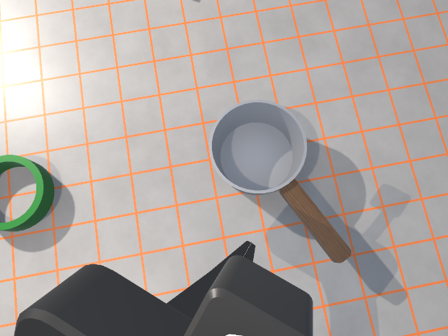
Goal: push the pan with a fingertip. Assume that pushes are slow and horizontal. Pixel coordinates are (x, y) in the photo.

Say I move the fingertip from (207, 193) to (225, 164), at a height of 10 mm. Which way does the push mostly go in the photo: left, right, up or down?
up

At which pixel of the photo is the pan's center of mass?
(261, 158)

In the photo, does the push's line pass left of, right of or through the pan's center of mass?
Left of it

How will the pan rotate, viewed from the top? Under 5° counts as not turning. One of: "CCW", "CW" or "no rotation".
CW
